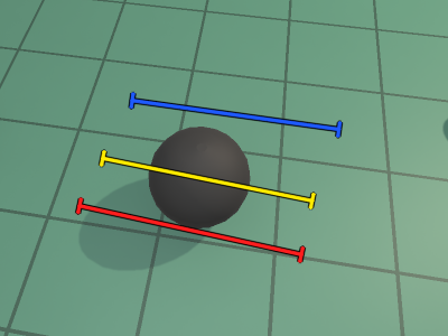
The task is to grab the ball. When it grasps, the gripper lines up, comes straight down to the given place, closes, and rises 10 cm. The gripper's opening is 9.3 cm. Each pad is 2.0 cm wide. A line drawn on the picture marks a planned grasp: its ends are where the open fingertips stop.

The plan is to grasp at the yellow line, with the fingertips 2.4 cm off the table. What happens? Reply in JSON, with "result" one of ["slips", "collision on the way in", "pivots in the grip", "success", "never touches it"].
{"result": "success"}
